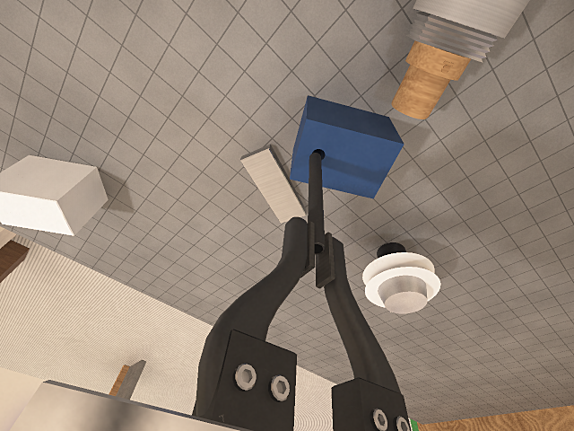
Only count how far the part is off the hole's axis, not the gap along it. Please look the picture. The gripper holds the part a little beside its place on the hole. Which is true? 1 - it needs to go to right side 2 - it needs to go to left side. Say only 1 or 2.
1
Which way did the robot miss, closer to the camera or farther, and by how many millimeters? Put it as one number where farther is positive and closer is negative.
+1.7 mm
